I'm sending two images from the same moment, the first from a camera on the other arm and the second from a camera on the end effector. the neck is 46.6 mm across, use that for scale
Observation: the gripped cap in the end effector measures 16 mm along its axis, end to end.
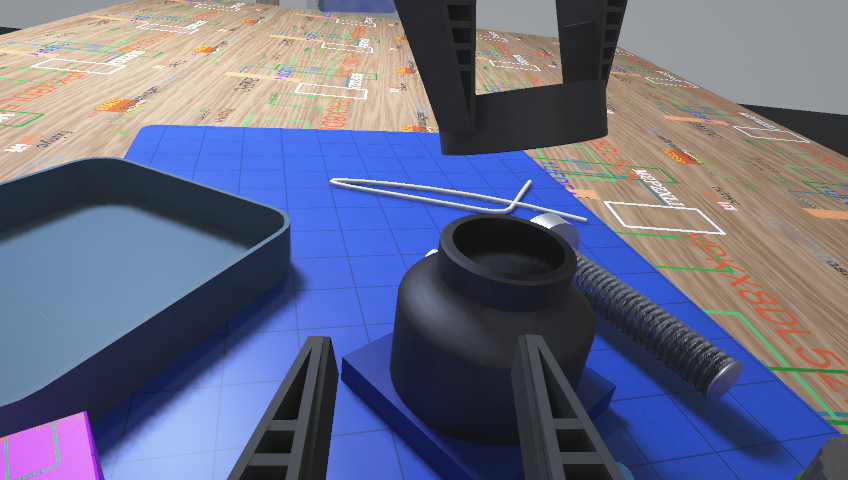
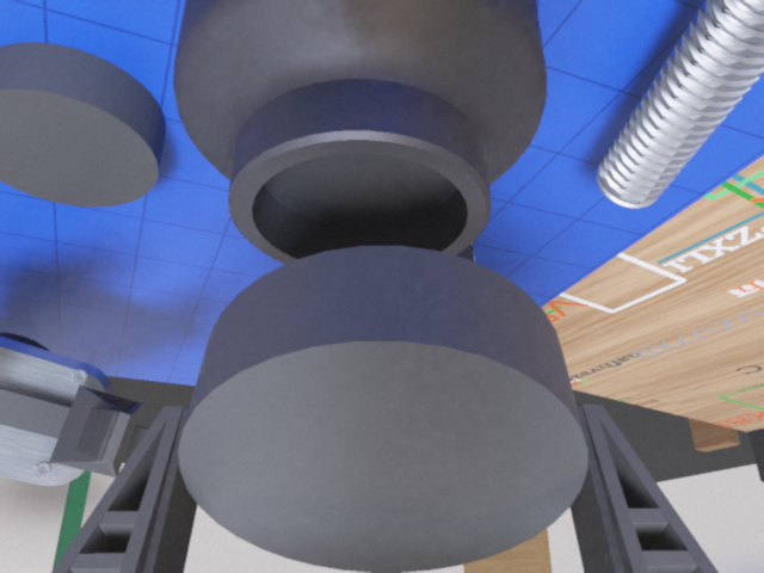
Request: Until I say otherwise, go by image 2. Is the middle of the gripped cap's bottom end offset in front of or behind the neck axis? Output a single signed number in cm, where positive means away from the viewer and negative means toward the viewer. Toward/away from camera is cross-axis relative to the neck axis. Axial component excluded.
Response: -0.66
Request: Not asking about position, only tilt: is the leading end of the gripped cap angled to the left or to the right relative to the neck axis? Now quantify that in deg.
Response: right, 1°
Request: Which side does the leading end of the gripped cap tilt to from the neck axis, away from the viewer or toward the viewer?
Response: away
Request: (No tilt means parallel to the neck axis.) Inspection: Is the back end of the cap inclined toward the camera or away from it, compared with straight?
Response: The back end is inclined 21° toward the camera.
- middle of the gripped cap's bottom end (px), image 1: (522, 144)
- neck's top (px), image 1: (508, 243)
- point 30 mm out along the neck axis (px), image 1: (526, 160)
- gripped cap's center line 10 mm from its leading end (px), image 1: (519, 112)
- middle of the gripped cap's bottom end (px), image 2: (383, 382)
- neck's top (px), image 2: (360, 220)
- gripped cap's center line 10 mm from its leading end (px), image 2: (383, 439)
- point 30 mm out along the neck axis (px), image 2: (358, 381)
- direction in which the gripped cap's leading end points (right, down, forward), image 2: [0.01, -0.66, 0.75]
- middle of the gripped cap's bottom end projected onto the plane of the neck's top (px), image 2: (382, 199)
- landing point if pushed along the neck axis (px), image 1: (503, 232)
